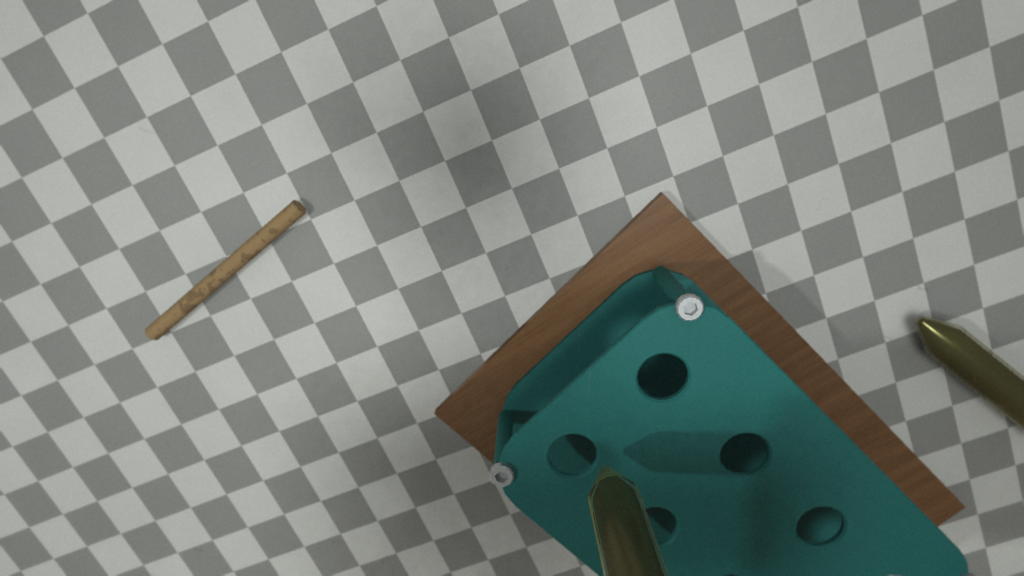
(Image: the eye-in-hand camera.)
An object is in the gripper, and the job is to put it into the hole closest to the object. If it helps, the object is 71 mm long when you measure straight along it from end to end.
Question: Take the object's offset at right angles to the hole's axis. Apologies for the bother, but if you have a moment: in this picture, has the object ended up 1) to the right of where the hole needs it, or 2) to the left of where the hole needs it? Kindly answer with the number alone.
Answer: 1
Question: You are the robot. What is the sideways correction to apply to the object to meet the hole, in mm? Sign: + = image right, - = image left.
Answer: -8.1 mm
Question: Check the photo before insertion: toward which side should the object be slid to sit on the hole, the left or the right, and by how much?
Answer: The left, 8.1 mm
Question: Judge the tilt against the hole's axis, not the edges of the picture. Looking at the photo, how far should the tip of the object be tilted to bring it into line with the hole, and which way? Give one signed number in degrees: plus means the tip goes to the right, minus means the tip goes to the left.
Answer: 2°
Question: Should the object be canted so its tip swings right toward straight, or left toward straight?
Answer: Right
